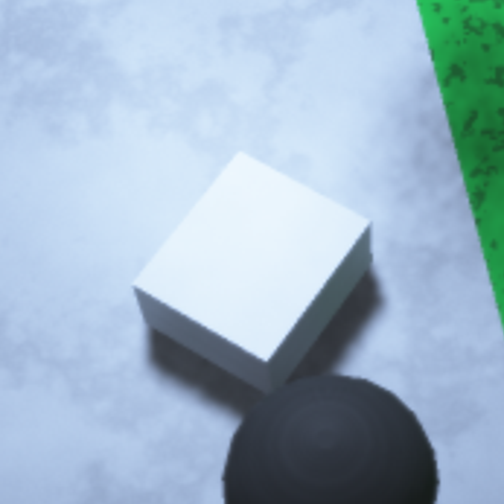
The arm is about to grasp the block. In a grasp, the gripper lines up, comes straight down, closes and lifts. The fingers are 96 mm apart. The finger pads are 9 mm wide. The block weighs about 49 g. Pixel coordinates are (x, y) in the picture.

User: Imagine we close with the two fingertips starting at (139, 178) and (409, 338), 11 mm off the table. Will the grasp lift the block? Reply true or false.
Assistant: true
